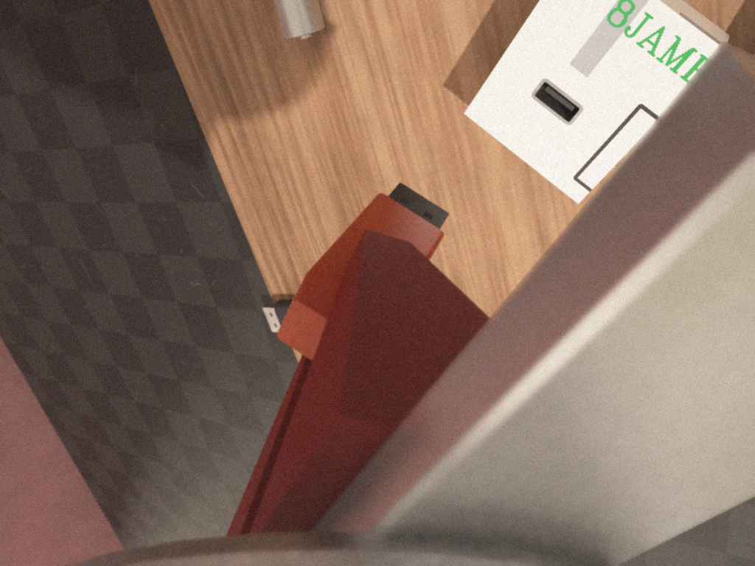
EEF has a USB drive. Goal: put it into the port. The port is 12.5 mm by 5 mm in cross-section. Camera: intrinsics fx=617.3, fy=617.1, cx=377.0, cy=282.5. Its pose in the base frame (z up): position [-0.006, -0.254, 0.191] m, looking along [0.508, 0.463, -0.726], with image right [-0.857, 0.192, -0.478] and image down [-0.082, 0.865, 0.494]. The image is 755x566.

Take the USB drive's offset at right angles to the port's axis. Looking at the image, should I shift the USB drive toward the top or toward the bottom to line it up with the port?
Shift it toward the top of the image.
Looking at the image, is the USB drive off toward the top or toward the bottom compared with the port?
It's off toward the bottom of the image.
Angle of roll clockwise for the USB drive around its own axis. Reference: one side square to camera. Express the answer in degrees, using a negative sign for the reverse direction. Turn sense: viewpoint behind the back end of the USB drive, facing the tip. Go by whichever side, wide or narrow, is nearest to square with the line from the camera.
-4
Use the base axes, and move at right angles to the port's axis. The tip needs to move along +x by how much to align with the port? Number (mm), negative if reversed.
-9.4
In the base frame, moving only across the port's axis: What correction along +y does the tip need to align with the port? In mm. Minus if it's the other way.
-0.8
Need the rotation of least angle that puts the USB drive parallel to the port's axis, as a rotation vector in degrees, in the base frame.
[0, 8, 0]
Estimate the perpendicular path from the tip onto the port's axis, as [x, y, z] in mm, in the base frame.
[-9.4, -0.8, 0.0]
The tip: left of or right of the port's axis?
left
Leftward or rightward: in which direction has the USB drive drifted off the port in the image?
Leftward
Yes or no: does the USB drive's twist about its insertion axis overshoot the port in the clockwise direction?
No
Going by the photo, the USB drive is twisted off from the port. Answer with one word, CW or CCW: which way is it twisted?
CCW
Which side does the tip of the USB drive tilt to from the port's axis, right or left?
left
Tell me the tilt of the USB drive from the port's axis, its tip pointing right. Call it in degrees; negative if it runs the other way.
-8
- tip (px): [420, 205]
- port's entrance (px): [557, 102]
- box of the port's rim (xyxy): [534, 81, 580, 122]
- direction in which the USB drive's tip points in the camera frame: [0.35, -0.50, 0.79]
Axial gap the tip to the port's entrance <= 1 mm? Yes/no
no
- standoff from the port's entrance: 70.4 mm
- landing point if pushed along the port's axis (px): [524, 107]
